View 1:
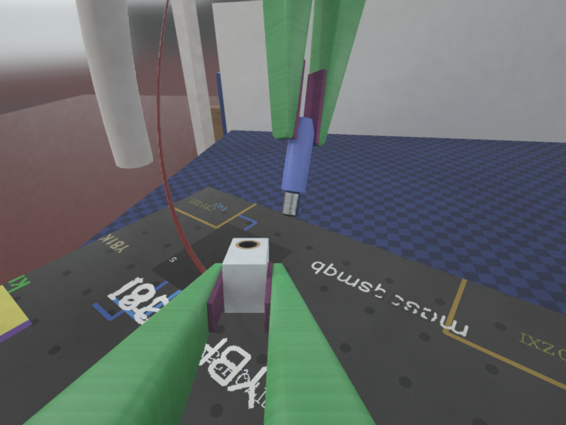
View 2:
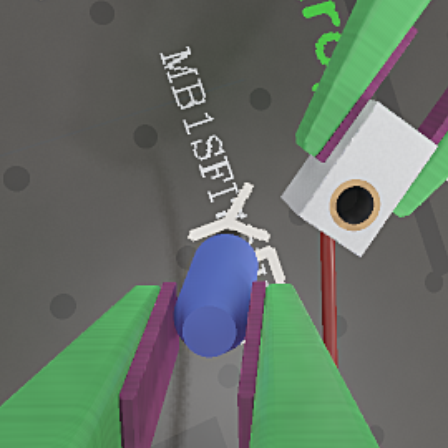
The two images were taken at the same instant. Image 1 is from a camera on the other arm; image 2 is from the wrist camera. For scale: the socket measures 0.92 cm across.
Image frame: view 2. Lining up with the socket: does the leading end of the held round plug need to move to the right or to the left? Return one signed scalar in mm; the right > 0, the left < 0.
30
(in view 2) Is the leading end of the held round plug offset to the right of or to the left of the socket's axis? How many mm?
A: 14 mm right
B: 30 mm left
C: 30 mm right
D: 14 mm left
B
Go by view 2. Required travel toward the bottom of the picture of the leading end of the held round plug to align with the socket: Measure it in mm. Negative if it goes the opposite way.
-6
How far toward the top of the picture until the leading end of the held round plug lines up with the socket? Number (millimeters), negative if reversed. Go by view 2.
6
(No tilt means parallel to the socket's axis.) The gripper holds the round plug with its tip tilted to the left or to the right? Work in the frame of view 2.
The tip is tilted to the right.
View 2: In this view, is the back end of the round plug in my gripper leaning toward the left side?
Yes
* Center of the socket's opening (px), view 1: (247, 244)
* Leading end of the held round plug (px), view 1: (289, 215)
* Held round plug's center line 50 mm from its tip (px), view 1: (303, 122)
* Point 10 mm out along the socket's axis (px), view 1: (247, 224)
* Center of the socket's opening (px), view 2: (355, 205)
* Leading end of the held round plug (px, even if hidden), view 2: (229, 247)
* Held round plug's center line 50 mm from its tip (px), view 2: (210, 327)
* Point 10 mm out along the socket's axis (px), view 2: (366, 213)
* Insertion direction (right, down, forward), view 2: [-0.22, -0.15, 0.96]
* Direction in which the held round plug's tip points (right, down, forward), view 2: [-0.04, -0.17, 0.99]
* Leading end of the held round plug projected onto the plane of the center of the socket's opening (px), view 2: (225, 239)
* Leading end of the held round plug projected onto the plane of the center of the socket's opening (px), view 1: (289, 229)
